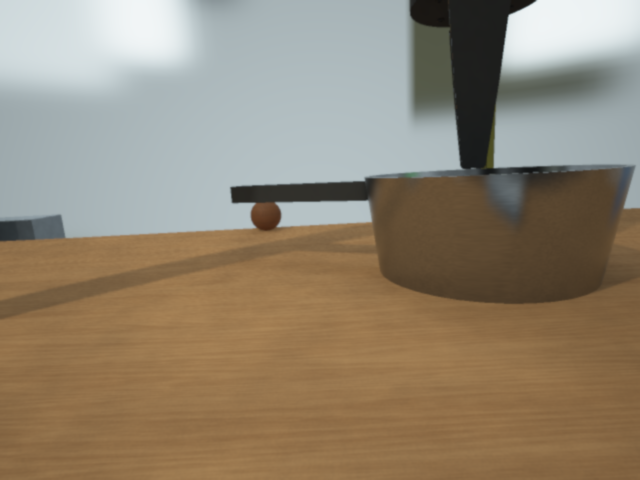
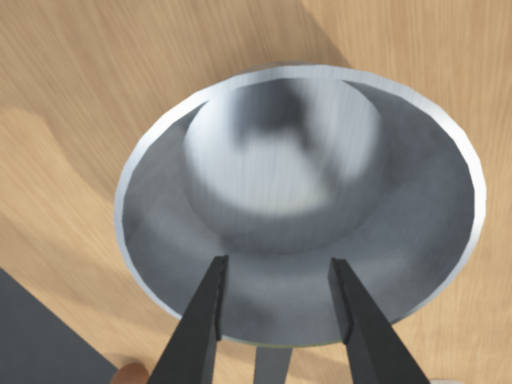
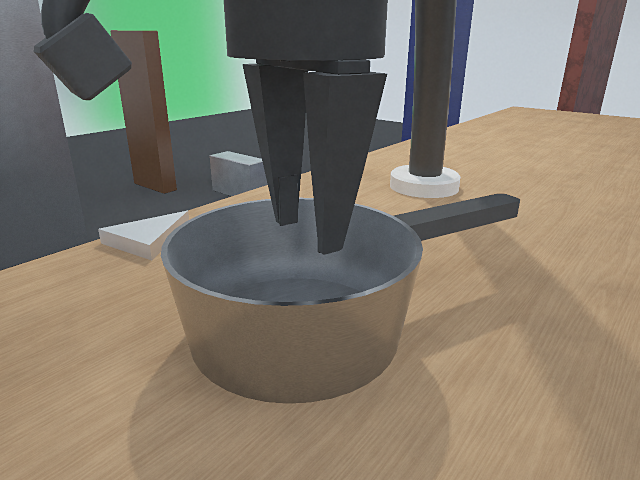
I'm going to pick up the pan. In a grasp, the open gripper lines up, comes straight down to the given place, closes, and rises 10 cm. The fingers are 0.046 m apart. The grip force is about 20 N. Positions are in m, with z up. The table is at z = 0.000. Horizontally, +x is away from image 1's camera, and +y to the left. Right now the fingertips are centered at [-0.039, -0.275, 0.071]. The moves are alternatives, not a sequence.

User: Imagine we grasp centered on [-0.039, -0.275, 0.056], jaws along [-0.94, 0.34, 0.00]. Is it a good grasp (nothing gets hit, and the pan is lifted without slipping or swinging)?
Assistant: No

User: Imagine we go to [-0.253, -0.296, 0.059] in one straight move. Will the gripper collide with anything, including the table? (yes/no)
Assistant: yes

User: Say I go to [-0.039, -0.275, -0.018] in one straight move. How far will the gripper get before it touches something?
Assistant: About 0.068 m
